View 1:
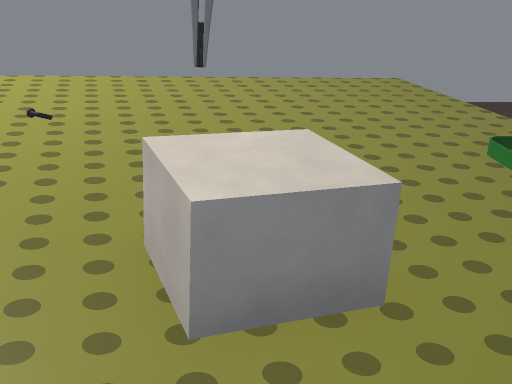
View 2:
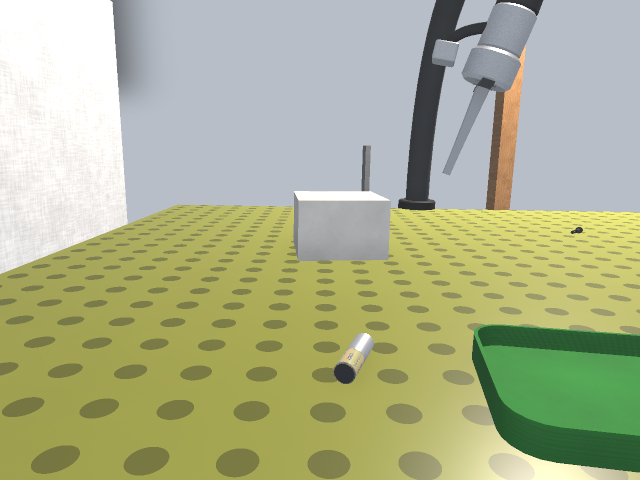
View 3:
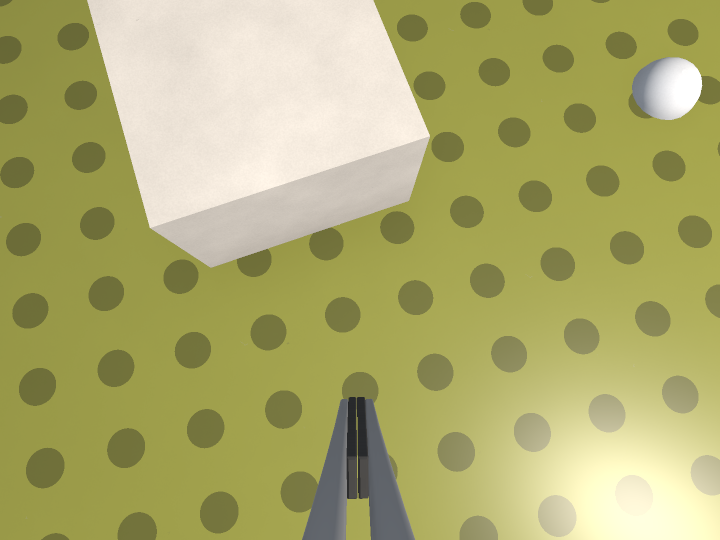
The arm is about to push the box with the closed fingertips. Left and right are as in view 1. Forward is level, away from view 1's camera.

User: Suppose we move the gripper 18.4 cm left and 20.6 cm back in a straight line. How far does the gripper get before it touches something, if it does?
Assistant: All the way
